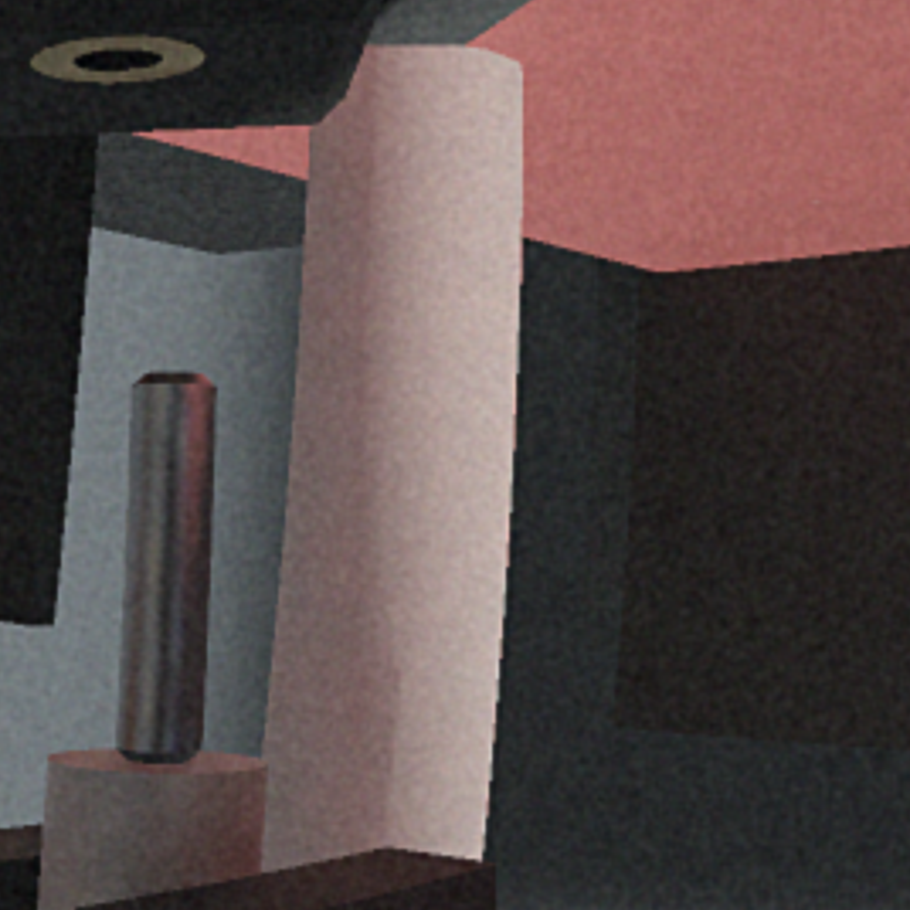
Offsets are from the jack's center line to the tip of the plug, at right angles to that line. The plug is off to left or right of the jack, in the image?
Right
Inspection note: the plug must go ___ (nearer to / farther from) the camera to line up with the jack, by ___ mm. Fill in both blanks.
Nearer to, 2.9 mm
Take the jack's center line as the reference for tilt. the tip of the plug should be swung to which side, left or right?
left
